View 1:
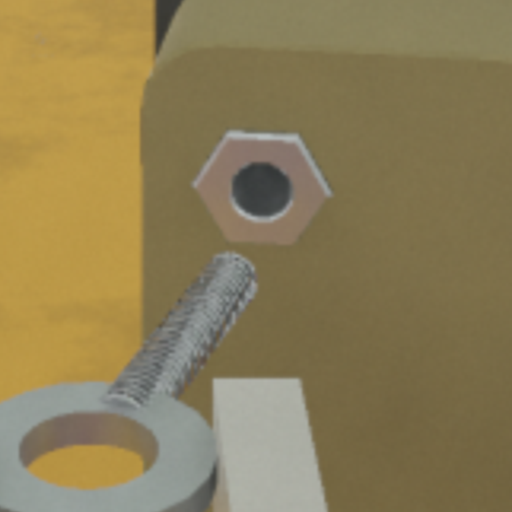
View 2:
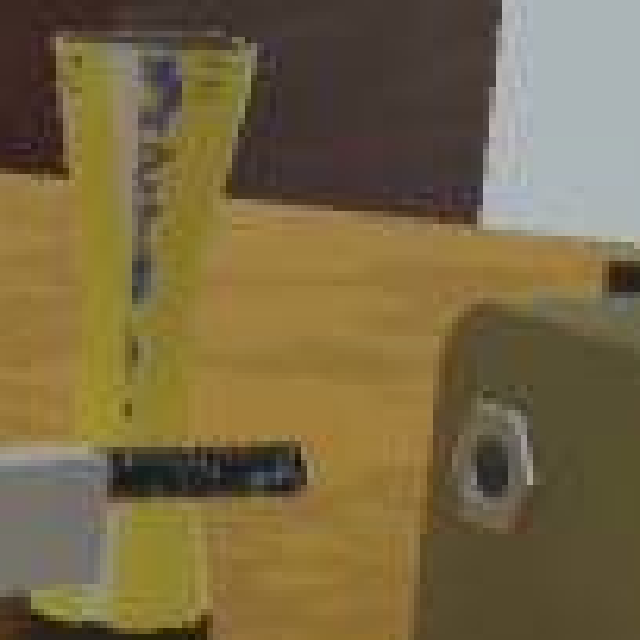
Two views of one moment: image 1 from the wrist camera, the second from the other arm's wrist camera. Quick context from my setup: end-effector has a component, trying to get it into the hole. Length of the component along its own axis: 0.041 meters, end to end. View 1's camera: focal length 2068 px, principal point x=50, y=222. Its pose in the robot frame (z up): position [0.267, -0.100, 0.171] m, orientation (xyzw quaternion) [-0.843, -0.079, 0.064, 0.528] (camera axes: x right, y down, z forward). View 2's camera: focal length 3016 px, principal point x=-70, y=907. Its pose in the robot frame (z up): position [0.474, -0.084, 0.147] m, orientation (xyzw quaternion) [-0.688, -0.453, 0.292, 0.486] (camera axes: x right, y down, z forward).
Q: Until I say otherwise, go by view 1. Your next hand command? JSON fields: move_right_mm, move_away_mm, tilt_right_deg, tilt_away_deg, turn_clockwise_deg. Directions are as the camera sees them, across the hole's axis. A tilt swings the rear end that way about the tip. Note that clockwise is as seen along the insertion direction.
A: {"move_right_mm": 0.5, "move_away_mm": 1.0, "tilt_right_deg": 12, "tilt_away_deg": -4, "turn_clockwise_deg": 0}
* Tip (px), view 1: x=232, y=276
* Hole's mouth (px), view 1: x=261, y=191
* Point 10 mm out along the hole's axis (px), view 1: x=248, y=237
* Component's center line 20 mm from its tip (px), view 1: x=146, y=390
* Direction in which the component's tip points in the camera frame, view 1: [0.41, -0.43, 0.81]
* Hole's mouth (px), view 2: x=489, y=469
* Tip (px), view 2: x=300, y=468
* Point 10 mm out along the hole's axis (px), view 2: x=397, y=475
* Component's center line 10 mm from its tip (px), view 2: x=192, y=472
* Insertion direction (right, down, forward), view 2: [0.91, -0.12, 0.40]
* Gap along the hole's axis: 20.1 mm
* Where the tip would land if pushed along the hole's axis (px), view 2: x=488, y=456
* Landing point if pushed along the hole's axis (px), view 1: x=258, y=180
